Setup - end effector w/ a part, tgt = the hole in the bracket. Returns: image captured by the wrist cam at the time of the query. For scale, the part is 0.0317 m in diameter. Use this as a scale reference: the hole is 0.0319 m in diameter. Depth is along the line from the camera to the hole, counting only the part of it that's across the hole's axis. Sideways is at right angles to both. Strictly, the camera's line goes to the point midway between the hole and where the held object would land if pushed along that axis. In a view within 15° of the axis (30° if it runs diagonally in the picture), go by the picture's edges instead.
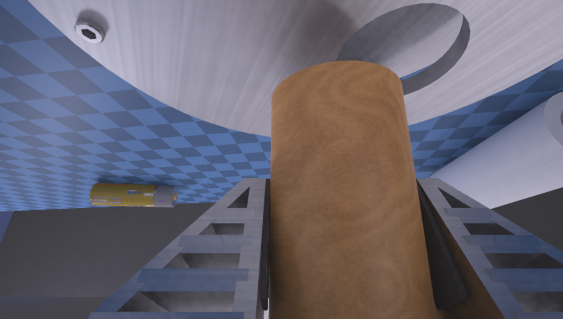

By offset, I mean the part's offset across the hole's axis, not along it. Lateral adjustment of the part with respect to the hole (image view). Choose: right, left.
Right
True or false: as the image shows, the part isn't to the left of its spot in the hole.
False
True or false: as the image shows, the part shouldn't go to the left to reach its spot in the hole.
True
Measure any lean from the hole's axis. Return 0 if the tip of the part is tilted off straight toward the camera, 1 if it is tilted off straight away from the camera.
0
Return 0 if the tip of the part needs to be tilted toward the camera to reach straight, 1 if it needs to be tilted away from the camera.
1
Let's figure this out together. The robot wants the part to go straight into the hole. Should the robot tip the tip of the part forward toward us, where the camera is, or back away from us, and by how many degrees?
Back away from us, 7 degrees.
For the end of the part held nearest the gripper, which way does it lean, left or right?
left
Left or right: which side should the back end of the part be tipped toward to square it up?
Right
